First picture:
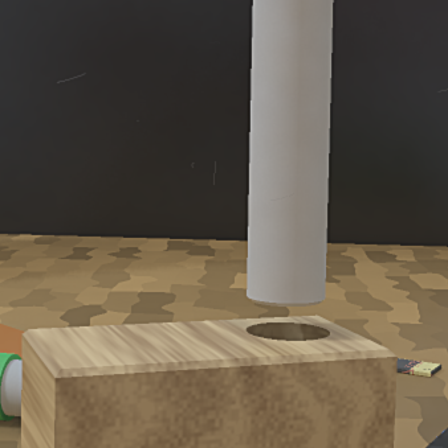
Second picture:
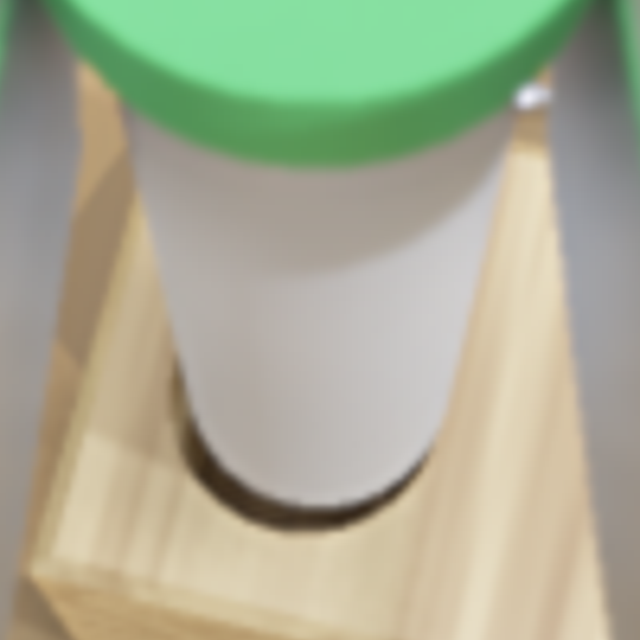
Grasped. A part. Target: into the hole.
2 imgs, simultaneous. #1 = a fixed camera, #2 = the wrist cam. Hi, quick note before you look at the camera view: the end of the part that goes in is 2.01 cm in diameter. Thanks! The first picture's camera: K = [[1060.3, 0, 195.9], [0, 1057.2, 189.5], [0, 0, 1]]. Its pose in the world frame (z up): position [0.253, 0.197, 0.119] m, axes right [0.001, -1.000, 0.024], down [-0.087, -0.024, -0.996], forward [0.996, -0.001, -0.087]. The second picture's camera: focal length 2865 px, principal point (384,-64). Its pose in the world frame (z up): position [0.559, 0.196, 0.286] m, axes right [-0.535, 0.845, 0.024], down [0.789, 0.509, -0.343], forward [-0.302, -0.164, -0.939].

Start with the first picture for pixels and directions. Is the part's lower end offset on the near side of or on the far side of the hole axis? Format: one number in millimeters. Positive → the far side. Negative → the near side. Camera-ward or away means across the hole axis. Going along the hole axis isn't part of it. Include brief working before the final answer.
Tip at (285,300), hole at (287,331)
Gap along the axis ≈ 8.2 mm
Pushed straight in, it lands at (284,331)
Its miss has a component of 0.6 px to the near side
Scale that way ≈ 0.84 px/mm
Offset = 0.6 / 0.84 = 0.7 mm
Final answer: -0.7
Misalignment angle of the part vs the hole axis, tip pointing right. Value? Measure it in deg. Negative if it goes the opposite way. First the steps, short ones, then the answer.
Tip at (285,300)
50 mm back along its center line: (290,105)
If it were straight, that would be at (291,105)
The difference has a component of 1.6 px left
At about 3.97 px/mm, that's 1.6 / 3.97 = 0.4 mm
Its back end leans asin(0.4 / 50) = 0° that way
Final answer: 0
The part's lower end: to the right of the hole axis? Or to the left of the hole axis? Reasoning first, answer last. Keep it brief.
Tip at (285,300), hole at (287,331)
Gap along the axis ≈ 8.2 mm
Pushed straight in, it lands at (284,331)
Its miss has a component of 3.1 px left
Scale that way ≈ 3.9 px/mm
Offset = 3.1 / 3.9 = 0.8 mm
Final answer: Left
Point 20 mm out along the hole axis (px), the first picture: (290,254)
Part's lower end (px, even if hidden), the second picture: (319,375)
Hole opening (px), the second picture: (305,397)
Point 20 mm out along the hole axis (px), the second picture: (305,345)
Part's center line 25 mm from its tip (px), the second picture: (319,309)
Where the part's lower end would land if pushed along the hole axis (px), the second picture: (319,396)
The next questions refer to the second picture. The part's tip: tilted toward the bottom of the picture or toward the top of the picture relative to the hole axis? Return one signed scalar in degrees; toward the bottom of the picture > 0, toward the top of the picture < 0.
-1
